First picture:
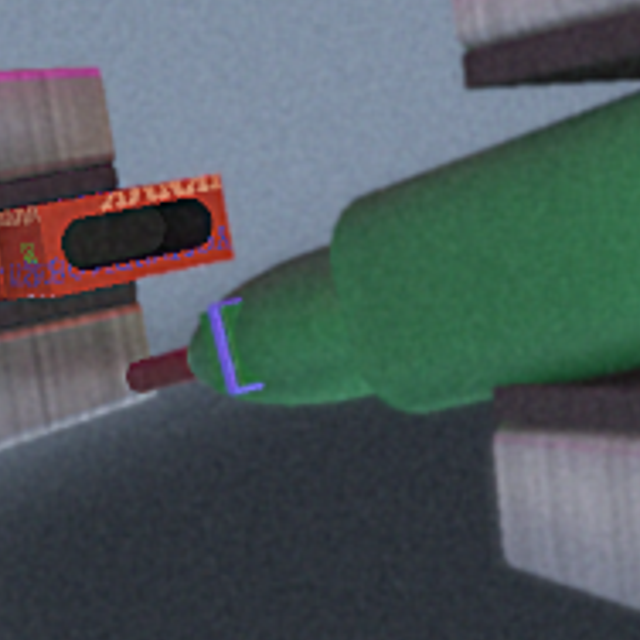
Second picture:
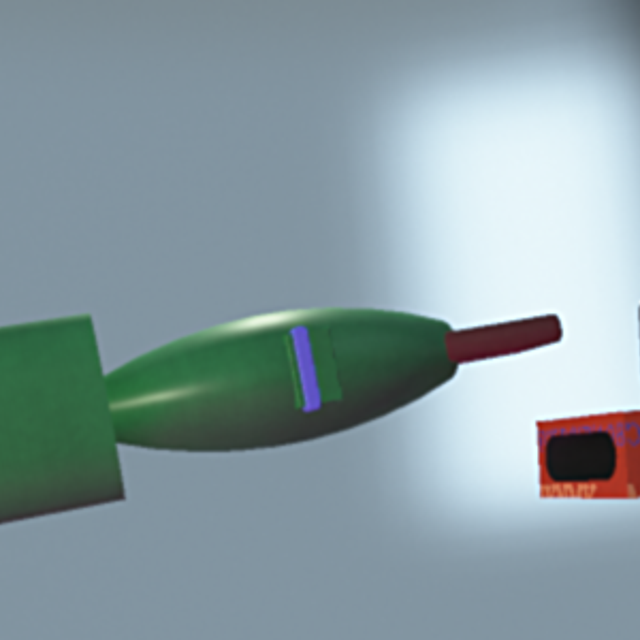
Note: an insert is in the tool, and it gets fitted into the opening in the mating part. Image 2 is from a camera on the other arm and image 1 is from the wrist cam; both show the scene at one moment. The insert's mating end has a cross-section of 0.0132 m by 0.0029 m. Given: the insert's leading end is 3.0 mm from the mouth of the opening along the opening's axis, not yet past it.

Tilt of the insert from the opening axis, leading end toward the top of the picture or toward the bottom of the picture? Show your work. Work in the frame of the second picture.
Leading end at (538, 333)
30 mm back along its center line: (230, 388)
If it were straight, that would be at (230, 337)
The difference has a component of 49.9 px toward the bottom of the picture
At about 11.25 px/mm, that's 49.9 / 11.25 = 4.4 mm
Its rear end leans asin(4.4 / 30) = 8° that way, so its leading end points toward the top of the picture
Final answer: Up

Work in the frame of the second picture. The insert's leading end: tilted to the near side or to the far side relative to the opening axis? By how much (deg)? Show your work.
If it were straight, the insert would be seen about 64° from end-on
It's seen about 69° from end-on
Its rear end leans 69 - 64 = 5° to the far side, so its leading end points to the near side
Final answer: 5 degrees to the near side

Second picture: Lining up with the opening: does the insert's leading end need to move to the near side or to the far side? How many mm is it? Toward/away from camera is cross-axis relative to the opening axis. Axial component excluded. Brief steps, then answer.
The second picture: leading end at (538, 333), opening at (578, 457)
The first picture: leading end at (187, 366), opening at (138, 233)
Let g be the gap along the axis, d the offset away from the second picture's camera, and s the offset downward in the second picture
s ≈ -12.0 mm
In the second picture it looks 3.2 mm out along the axis: 0.89 g + 0.46 d + 0.03 s = 3.2
In the first picture it looks 3.1 mm out along the axis: 0.43 g + 0.9 d - 0.02 s = 3.1
Solving: g = 3.1 mm, d = 1.7 mm
Final answer: 1.7 mm to the near side

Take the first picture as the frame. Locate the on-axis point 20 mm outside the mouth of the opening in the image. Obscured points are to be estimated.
(245, 223)

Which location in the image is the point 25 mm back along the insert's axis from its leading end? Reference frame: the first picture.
(347, 319)

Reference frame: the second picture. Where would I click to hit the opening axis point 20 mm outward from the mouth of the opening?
(381, 467)

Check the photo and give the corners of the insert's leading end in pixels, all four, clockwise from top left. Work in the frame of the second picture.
(515, 327), (559, 312), (564, 341), (520, 353)

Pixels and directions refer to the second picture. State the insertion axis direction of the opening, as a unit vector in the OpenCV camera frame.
[0.93, -0.03, 0.37]

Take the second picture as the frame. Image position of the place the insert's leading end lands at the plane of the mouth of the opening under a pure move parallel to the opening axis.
(566, 333)

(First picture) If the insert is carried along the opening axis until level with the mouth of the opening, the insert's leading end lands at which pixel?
(172, 365)
